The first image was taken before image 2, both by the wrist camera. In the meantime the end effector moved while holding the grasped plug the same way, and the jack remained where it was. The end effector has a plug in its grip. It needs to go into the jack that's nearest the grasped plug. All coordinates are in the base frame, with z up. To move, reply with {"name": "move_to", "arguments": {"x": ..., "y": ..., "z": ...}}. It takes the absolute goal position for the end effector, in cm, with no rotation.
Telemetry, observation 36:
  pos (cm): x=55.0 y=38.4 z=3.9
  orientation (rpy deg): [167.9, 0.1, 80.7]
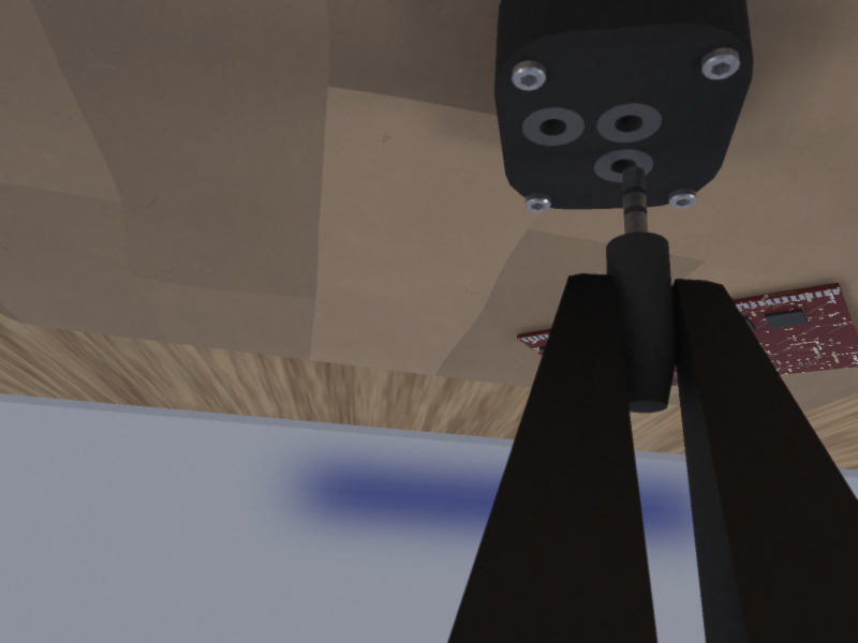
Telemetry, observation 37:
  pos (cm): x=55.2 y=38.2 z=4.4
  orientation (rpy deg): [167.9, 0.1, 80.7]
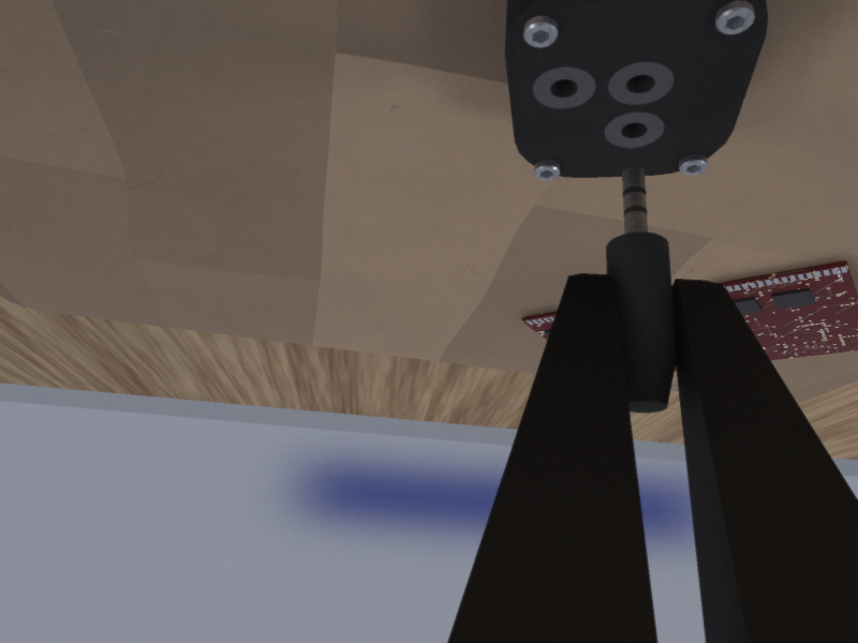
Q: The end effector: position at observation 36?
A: x=55.0 y=38.4 z=3.9
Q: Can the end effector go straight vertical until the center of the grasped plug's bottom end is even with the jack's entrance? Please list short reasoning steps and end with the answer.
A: Now at x=55.2 y=38.2 z=4.4
Move by x=0.0 y=0.0 z=-0.8
x: 55.2 + 0.0 = 55.2
y: 38.2 + 0.0 = 38.2
z: 4.4 - 0.8 = 3.6
Answer: {"name": "move_to", "arguments": {"x": 55.2, "y": 38.2, "z": 3.6}}
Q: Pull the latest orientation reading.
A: [167.9, 0.1, 80.7]
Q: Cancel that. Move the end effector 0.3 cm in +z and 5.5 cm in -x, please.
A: {"name": "move_to", "arguments": {"x": 49.7, "y": 38.2, "z": 4.7}}
